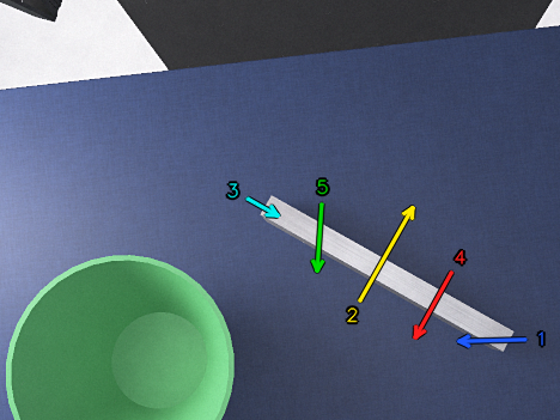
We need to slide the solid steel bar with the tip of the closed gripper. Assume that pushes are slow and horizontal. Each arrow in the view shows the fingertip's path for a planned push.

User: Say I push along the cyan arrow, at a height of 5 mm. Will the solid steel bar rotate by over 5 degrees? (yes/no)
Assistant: no
